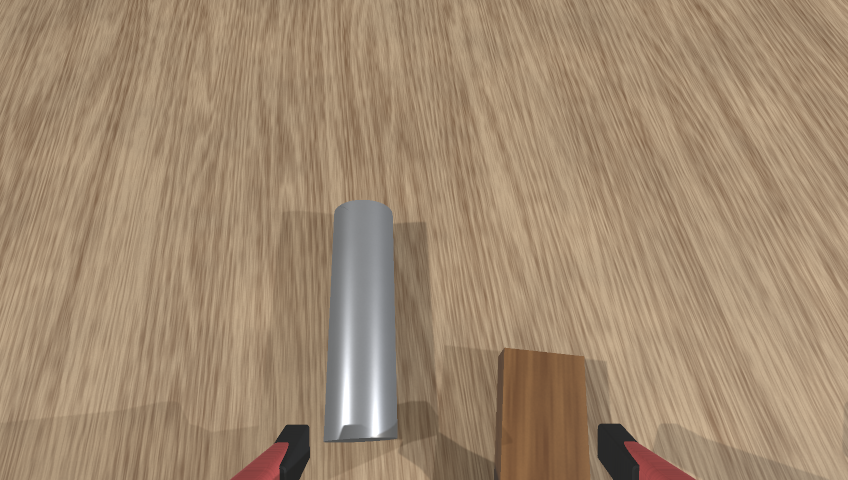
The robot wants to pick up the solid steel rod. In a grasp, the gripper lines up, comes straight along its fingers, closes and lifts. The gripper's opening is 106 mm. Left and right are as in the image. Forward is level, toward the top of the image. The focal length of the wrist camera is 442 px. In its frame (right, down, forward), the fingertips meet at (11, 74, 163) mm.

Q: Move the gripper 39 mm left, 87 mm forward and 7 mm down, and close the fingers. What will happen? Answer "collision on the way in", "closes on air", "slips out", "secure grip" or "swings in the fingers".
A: closes on air
